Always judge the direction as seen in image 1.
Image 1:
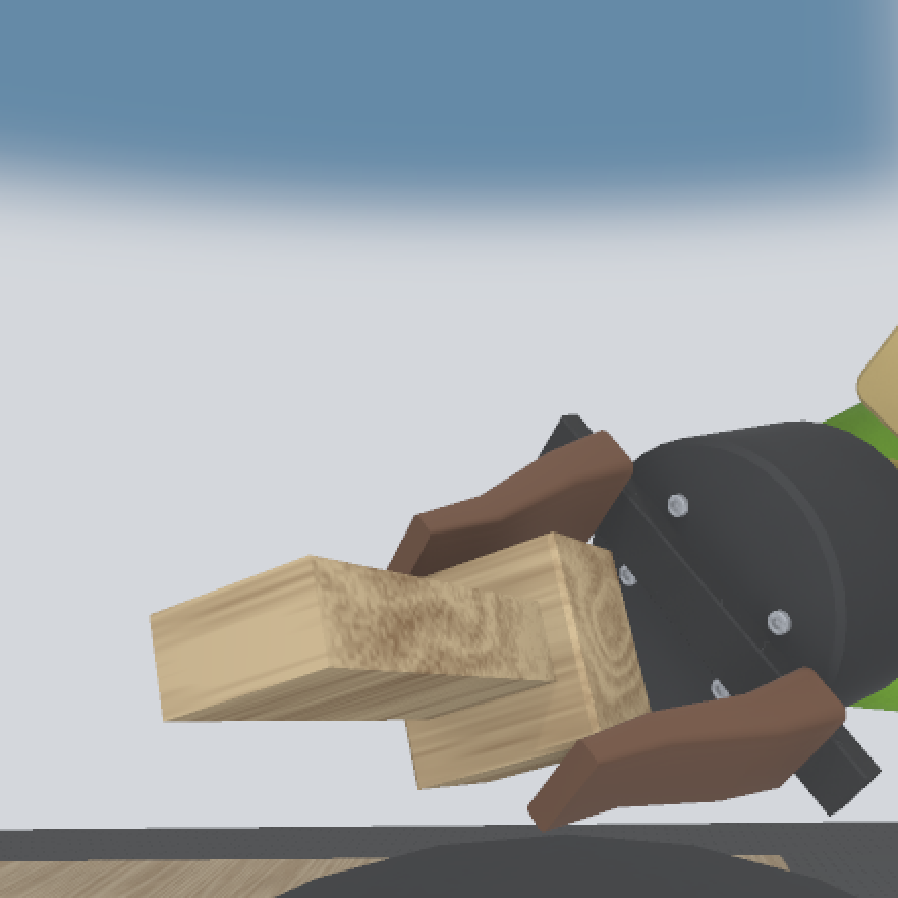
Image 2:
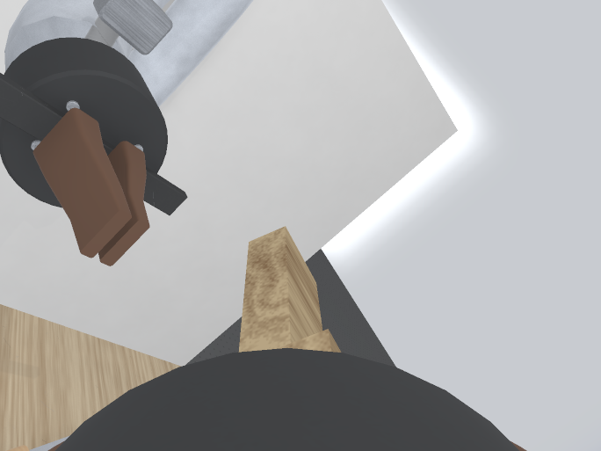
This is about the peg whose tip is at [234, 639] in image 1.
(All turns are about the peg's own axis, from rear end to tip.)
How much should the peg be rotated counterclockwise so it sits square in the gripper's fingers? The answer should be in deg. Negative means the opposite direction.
+25
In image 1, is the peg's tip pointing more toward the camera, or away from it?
Toward
